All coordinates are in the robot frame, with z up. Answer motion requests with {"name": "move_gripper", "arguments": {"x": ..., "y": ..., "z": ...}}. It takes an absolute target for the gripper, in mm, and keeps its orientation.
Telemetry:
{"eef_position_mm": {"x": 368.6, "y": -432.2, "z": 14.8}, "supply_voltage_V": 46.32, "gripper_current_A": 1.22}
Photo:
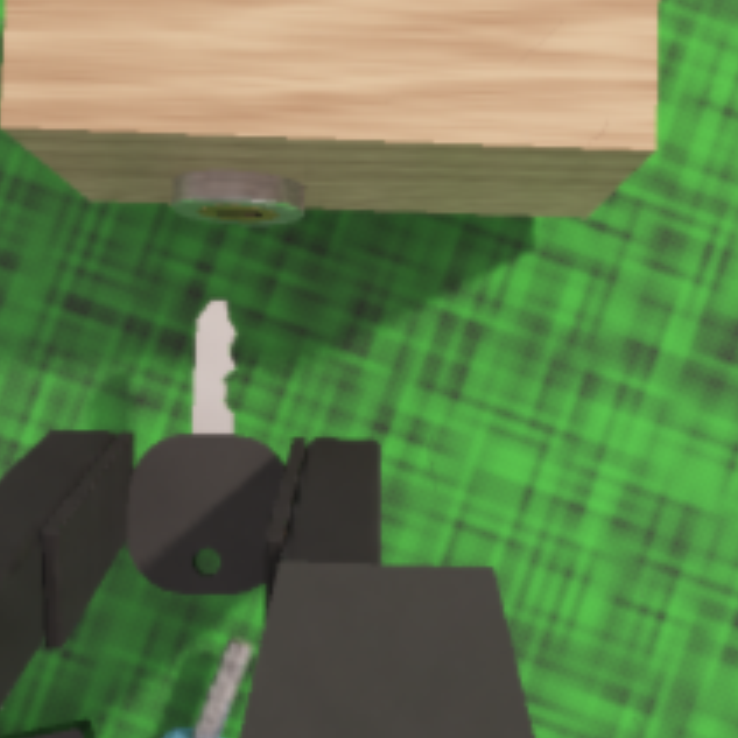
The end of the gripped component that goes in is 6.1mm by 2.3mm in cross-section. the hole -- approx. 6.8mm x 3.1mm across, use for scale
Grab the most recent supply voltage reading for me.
46.32 V
